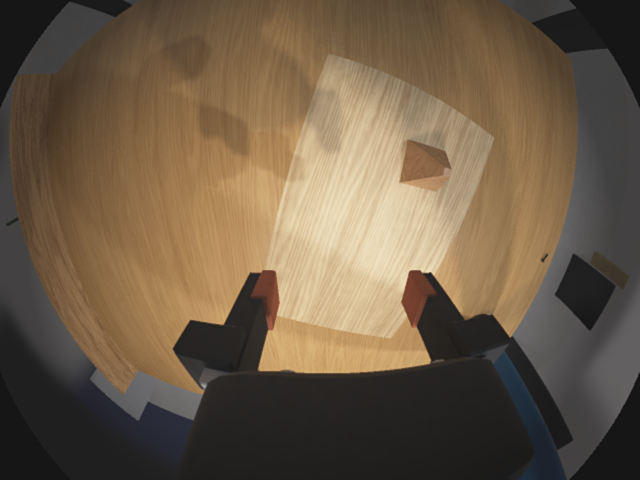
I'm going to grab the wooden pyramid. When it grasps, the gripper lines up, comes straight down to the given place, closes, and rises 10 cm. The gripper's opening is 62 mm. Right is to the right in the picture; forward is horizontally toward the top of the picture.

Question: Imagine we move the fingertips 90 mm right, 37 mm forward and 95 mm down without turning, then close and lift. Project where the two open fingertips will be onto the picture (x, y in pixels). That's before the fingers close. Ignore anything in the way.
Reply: (403, 182) and (460, 188)

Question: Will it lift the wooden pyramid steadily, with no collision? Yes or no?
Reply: Yes

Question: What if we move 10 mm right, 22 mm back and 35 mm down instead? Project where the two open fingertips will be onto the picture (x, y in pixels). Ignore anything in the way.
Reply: (306, 283) and (396, 283)

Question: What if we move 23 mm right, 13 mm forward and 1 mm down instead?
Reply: (327, 263) and (449, 261)
